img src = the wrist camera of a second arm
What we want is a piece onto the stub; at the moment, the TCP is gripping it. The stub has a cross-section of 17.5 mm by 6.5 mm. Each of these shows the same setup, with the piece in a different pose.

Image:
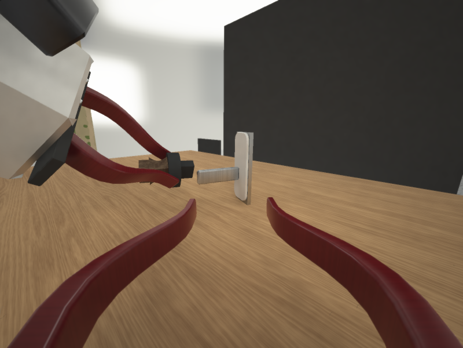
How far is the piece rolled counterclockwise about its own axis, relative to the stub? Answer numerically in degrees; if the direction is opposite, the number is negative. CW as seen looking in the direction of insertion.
-33

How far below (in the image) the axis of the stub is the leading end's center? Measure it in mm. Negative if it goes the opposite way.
-11
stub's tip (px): [197, 177]
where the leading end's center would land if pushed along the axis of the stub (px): [193, 169]
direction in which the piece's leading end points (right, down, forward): [0.91, -0.04, 0.41]
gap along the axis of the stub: 2 mm

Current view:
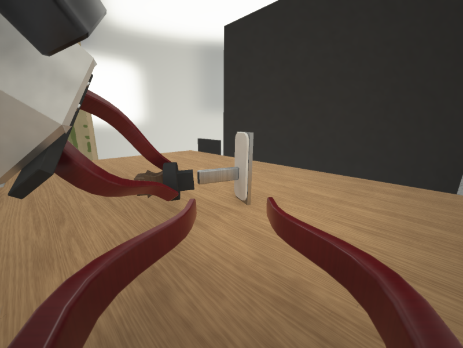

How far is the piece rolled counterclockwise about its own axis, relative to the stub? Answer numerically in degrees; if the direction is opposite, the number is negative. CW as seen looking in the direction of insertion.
-4

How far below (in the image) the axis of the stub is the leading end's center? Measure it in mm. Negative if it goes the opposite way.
2
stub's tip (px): [197, 177]
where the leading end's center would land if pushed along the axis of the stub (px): [198, 178]
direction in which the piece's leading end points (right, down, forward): [0.98, -0.08, 0.19]
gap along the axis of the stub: 6 mm

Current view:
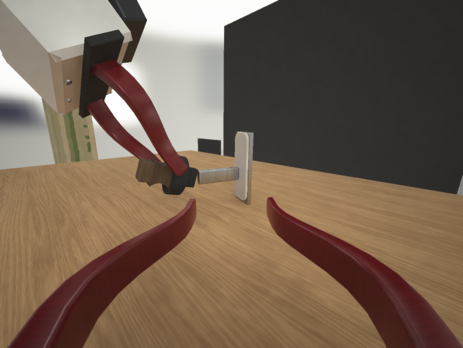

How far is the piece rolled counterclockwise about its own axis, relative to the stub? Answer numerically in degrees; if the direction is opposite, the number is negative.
-2

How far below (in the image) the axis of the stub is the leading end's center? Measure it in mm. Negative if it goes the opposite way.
0
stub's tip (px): [197, 177]
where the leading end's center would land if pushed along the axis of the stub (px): [197, 177]
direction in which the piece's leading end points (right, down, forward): [0.76, 0.16, 0.63]
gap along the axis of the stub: 4 mm

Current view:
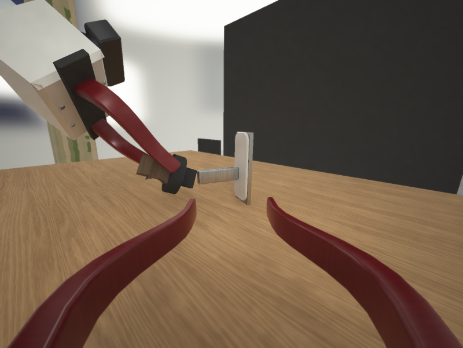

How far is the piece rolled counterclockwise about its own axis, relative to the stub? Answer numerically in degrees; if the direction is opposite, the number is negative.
18

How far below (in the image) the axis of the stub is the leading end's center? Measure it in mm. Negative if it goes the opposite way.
2
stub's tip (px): [197, 177]
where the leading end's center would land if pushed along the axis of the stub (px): [197, 179]
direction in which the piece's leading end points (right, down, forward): [0.83, 0.28, 0.48]
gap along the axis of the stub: 4 mm

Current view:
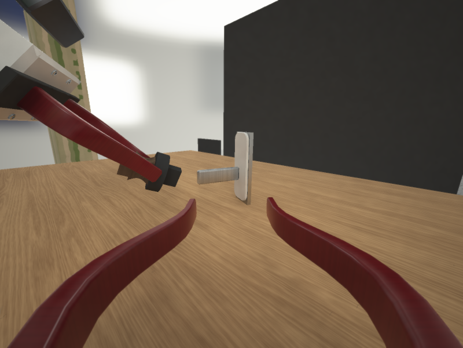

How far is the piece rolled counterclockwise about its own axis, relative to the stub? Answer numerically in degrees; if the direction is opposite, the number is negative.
-14

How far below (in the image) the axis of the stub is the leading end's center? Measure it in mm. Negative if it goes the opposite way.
-3
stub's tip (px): [197, 177]
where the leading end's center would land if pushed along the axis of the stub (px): [195, 175]
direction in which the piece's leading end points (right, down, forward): [0.84, 0.28, 0.47]
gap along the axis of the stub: 21 mm

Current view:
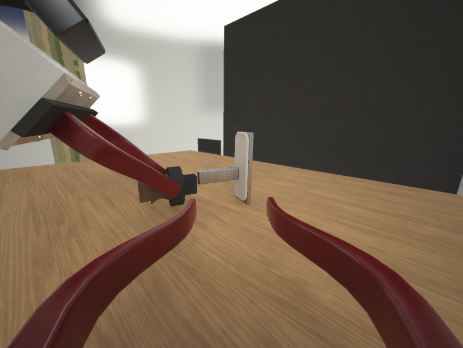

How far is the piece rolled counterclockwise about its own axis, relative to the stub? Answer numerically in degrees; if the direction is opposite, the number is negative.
-1

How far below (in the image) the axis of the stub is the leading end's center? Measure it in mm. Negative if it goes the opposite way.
7
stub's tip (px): [197, 177]
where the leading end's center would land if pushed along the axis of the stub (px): [198, 183]
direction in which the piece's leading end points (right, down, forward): [0.89, -0.10, 0.45]
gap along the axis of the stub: 3 mm

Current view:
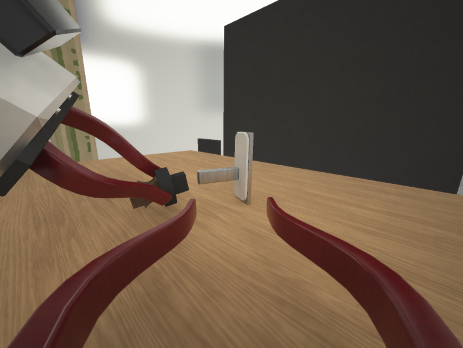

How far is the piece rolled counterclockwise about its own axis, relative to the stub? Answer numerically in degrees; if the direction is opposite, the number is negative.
-3

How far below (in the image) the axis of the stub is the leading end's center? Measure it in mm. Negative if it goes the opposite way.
2
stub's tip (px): [197, 177]
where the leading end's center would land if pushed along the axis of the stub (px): [196, 179]
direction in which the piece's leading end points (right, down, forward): [0.88, -0.27, 0.39]
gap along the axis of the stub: 13 mm

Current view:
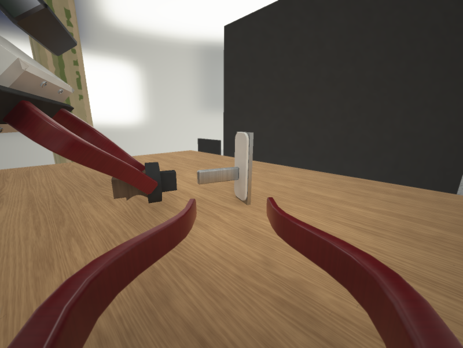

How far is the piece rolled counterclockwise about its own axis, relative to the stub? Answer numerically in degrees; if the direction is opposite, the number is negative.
0

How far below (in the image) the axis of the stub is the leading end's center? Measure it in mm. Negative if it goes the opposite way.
0
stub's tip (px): [197, 177]
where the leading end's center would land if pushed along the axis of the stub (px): [197, 177]
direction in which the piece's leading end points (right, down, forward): [0.90, -0.09, 0.43]
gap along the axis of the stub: 25 mm
